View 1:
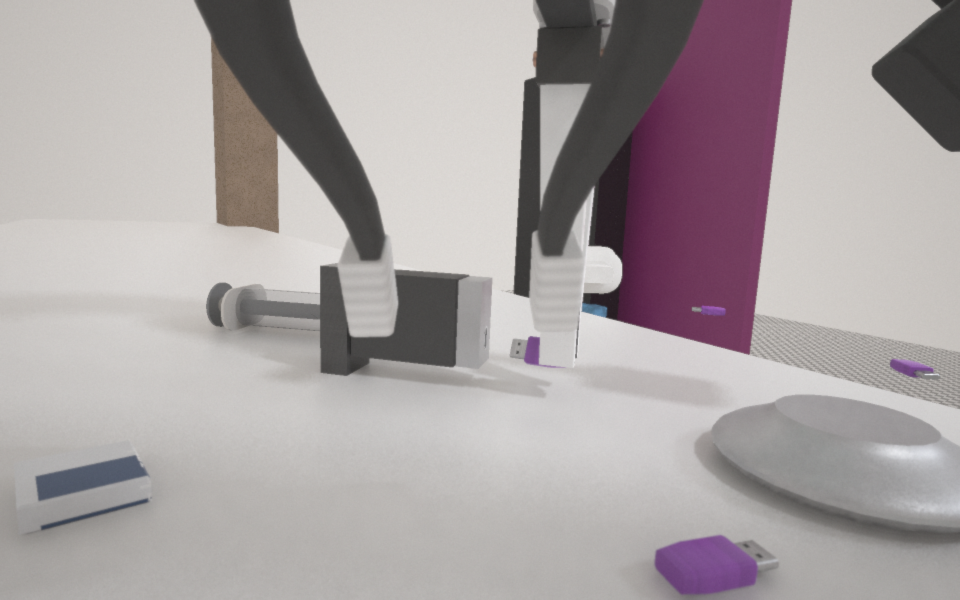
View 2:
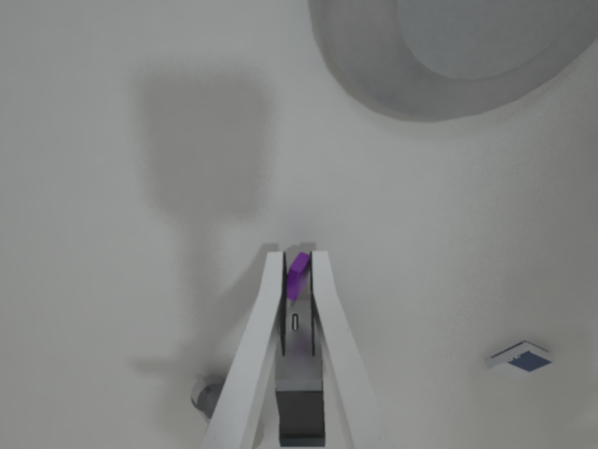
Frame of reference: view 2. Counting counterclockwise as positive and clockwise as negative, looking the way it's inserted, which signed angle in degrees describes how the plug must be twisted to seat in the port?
26°

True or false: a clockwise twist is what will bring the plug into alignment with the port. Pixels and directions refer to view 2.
False

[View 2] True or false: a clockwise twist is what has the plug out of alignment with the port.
True

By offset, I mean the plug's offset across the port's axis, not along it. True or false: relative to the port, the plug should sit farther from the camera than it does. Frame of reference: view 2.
False

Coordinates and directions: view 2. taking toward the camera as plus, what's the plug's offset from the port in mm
-3.1 mm

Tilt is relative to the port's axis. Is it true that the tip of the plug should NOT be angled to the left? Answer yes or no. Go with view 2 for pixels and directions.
yes

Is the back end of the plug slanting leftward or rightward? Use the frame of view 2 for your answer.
It slants rightward.

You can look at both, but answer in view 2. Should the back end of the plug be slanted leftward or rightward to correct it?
It should be slanted leftward.

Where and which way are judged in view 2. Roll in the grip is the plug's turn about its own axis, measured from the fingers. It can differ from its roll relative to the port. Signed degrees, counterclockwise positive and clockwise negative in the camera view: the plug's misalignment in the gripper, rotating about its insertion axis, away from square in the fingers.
-26°
